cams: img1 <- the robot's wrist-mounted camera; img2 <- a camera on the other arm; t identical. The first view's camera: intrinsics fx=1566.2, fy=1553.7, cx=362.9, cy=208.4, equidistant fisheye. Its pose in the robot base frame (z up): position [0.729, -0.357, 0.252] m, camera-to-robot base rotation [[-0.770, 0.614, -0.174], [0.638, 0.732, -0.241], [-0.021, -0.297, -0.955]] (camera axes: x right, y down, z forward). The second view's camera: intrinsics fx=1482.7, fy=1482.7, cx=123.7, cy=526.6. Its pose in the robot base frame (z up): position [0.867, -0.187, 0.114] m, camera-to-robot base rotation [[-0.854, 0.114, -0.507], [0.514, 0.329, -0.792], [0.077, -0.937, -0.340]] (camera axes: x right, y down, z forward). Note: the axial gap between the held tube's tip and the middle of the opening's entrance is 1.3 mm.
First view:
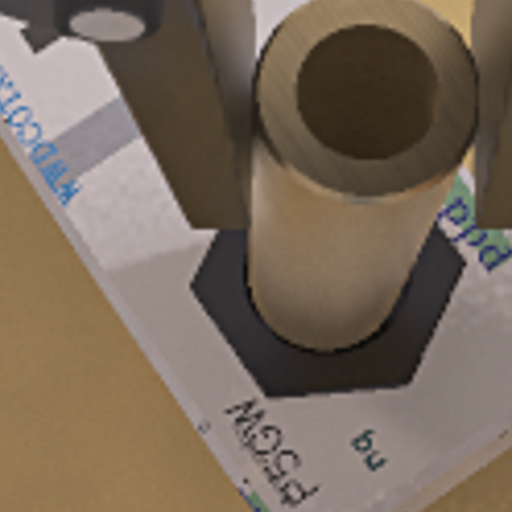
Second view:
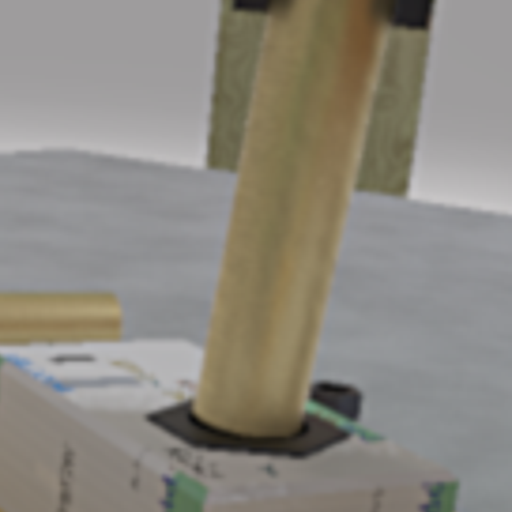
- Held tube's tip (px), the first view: (324, 276)
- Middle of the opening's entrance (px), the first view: (327, 273)
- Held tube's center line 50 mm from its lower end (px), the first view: (346, 184)
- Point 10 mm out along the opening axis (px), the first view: (324, 254)
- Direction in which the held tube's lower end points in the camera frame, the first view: [-0.07, 0.25, 0.97]
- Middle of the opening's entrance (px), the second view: (248, 422)
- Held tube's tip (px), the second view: (246, 416)
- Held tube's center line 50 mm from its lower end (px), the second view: (301, 154)
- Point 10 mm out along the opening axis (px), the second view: (254, 371)
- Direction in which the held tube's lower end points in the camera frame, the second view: [-0.16, 0.90, 0.40]
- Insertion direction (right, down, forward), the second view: [-0.08, 0.94, 0.34]
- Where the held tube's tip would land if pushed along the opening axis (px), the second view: (246, 423)
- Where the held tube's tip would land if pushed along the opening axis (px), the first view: (324, 279)
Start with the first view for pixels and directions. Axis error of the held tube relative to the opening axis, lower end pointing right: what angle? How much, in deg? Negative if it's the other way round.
-5
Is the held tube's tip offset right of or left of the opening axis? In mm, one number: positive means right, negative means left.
-1
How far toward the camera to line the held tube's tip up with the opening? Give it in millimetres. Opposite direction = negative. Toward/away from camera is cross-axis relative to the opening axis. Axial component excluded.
-1
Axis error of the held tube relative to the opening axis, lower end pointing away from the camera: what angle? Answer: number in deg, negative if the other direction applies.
4
